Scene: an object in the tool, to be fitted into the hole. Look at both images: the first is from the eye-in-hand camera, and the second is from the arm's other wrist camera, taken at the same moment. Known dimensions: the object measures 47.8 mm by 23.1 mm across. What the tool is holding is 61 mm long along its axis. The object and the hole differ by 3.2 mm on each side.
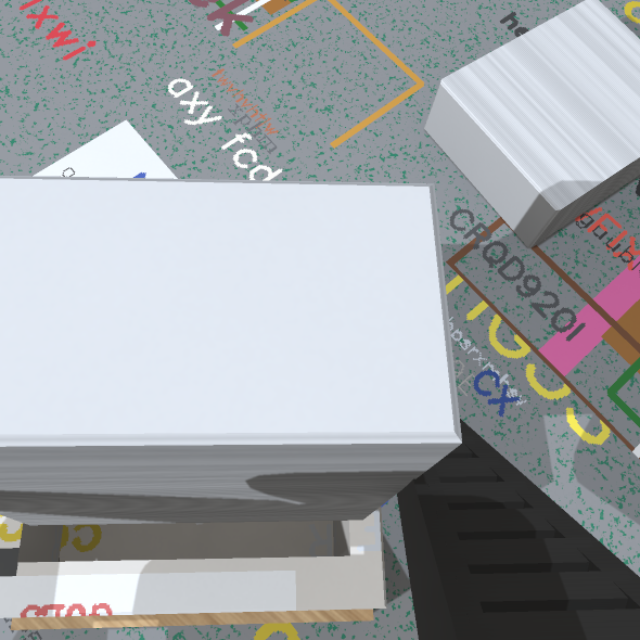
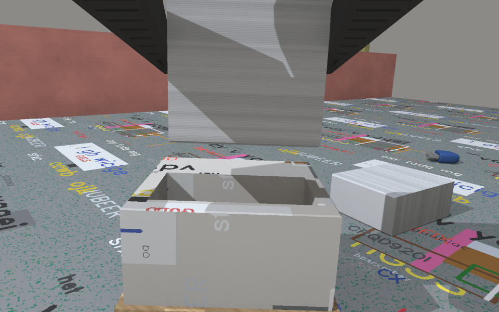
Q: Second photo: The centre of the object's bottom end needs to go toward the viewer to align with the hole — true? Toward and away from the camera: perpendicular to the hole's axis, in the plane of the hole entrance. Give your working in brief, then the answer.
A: Lower end at (244, 138), hole at (234, 187)
Gap along the axis ≈ 17.8 mm
Pushed straight in, it lands at (243, 186)
Its miss has a component of 0.6 px away from the viewer
Scale that way ≈ 0.93 px/mm
Offset = 0.6 / 0.93 = 0.6 mm
Answer: yes
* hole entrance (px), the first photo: (191, 466)
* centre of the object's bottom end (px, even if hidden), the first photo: (203, 442)
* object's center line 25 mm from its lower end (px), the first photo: (191, 402)
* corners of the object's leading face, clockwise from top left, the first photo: (57, 372), (350, 372), (357, 515), (37, 520)
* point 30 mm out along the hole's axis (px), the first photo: (175, 430)
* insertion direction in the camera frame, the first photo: [-0.08, 0.45, 0.89]
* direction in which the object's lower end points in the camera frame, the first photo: [-0.08, 0.45, 0.89]
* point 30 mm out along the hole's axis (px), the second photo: (237, 102)
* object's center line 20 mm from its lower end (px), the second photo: (246, 79)
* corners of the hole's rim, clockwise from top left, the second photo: (166, 172), (304, 177), (318, 205), (147, 199)
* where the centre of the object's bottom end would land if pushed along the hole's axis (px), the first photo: (209, 461)
